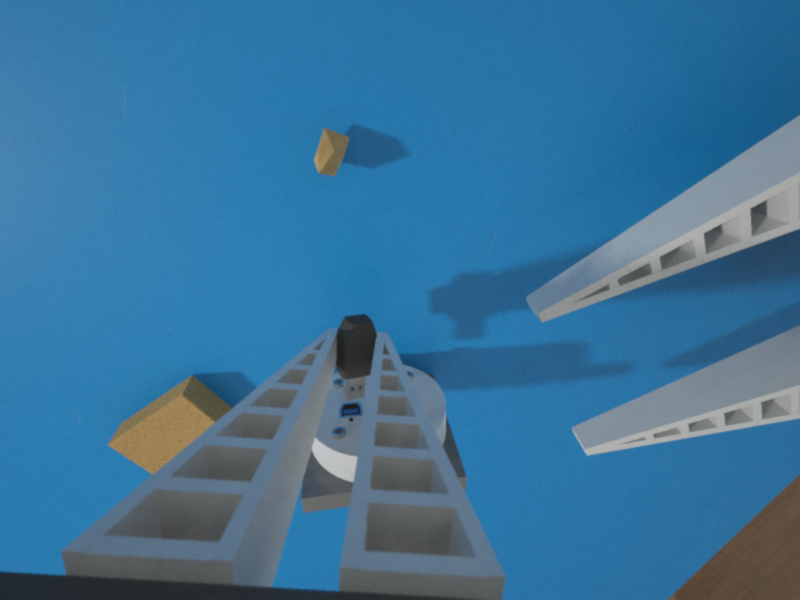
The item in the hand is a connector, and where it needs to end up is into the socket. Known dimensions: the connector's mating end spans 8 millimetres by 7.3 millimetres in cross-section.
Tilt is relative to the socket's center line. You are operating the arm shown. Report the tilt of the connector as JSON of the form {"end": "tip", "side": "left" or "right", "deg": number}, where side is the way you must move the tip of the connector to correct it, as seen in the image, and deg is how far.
{"end": "tip", "side": "right", "deg": 9.1}

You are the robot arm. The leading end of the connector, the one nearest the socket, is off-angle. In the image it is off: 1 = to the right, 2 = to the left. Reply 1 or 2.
2

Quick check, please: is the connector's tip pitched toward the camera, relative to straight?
Yes

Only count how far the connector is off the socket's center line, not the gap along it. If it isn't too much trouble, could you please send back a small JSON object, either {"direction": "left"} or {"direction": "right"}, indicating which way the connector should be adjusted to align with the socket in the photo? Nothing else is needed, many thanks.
{"direction": "left"}

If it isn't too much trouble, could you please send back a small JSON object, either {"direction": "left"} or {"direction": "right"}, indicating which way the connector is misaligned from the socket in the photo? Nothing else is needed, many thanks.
{"direction": "right"}

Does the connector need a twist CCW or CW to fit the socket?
It needs a 20.1° twist CW.

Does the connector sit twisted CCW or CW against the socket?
It sits twisted 20.1° CCW.

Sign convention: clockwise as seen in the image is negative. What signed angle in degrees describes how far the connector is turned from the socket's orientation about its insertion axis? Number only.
20.1
